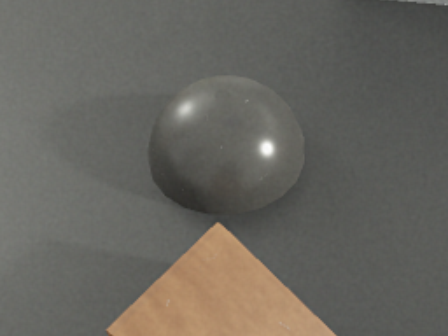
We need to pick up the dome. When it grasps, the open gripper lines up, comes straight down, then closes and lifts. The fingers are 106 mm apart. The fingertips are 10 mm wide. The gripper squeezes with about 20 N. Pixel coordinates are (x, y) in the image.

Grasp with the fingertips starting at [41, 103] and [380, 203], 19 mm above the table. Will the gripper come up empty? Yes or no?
Yes
